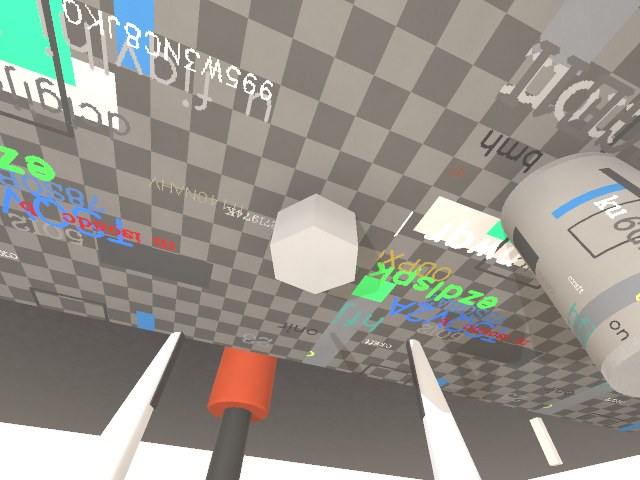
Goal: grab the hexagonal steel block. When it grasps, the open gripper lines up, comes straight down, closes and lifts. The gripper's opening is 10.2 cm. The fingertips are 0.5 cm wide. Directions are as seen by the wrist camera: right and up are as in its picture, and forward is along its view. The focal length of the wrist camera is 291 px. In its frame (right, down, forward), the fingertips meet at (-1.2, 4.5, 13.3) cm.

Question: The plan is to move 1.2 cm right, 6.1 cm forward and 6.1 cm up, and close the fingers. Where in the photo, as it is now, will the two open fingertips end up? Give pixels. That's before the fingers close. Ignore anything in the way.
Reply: (243, 214) and (396, 217)

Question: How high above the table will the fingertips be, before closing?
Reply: 1.4 cm

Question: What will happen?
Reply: It slips out as the fingers close.
